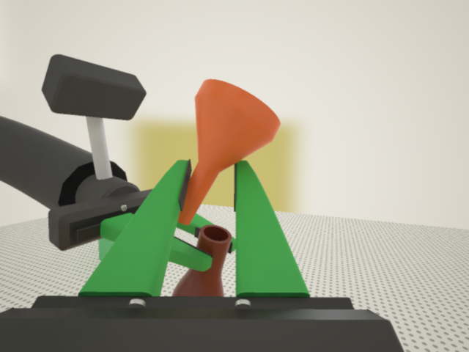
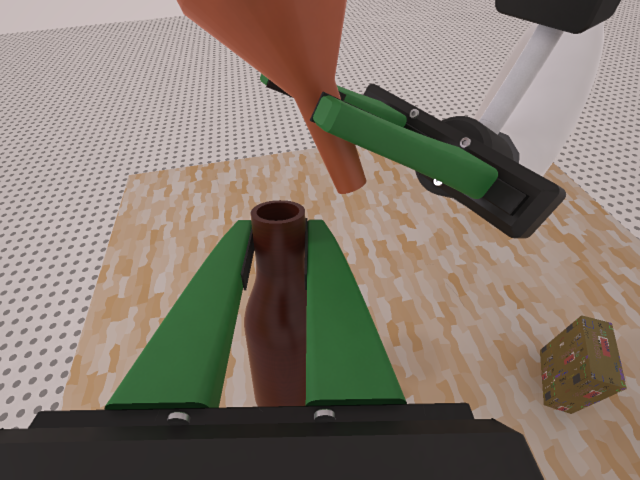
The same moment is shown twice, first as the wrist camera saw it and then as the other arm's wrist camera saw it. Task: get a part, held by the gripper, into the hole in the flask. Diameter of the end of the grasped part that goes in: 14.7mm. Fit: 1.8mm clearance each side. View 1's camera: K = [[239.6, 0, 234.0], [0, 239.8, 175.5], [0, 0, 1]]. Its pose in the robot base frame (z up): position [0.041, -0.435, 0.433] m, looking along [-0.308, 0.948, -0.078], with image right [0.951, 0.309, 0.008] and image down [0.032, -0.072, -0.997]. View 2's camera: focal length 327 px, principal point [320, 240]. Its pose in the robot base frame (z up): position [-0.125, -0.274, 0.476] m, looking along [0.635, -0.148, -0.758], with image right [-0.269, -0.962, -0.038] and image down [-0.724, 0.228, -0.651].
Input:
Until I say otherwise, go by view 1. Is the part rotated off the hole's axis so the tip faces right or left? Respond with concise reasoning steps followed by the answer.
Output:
Tip at [180, 220]
50 mm back along its center line: [219, 148]
If it were straight, that would be at [197, 140]
The difference has a component of 21.3 px right
At about 1.74 px/mm, that's 21.3 / 1.74 = 12.2 mm
Its tail end leans asin(12.2 / 50) = 14° that way, so its tip points left
Final answer: left

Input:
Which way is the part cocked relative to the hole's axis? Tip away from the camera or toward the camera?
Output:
toward

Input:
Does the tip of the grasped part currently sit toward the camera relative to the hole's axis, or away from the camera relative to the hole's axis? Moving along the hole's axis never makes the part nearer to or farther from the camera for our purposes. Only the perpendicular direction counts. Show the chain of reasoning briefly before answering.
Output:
View 1: tip at [180, 220], hole at [216, 233]
View 2: tip at [351, 186], hole at [278, 211]
Let g be the gap along the axis, d the offset away from view 1's camera, and s the offset to the right in view 1
s ≈ -24.6 mm
In view 1 it looks 1.9 mm out along the axis: 0.86 g + 0.51 d + 0.04 s = 1.9
In view 2 it looks 28.4 mm across the axis (right is positive): -0.88 d - 0.47 s = 28.4
Solving: g = 14.7 mm, d = -19.1 mm
Final answer: toward
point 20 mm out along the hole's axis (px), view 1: [222, 208]
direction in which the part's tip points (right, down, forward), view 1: [-0.47, 0.88, -0.05]
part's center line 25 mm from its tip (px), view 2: [327, 122]
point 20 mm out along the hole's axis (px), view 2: [275, 165]
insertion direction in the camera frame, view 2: [-0.01, 0.86, 0.51]
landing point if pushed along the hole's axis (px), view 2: [349, 220]
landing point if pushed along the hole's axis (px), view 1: [175, 241]

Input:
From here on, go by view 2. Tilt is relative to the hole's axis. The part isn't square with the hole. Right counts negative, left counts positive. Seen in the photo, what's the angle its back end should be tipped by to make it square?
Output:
-23°

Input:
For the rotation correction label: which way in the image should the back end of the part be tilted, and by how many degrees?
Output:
Right, 23°
